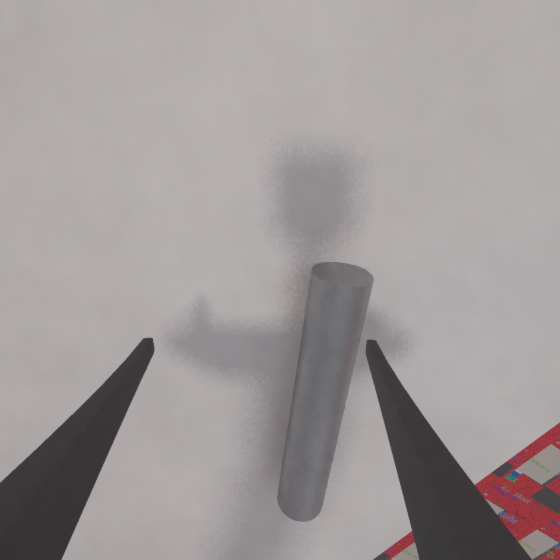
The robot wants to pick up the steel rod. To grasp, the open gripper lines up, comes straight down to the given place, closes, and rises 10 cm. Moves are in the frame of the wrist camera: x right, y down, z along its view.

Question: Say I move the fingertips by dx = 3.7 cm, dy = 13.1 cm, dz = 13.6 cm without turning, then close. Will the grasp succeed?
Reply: No.

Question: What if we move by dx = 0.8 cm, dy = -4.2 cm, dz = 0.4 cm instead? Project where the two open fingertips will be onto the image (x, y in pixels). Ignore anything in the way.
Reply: [177, 236] and [383, 237]

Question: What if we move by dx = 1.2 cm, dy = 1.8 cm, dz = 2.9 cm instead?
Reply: [200, 372] and [377, 374]

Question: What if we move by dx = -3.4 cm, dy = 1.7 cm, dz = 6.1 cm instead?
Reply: [128, 357] and [277, 359]

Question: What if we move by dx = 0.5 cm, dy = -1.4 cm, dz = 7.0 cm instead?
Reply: [202, 298] and [346, 299]
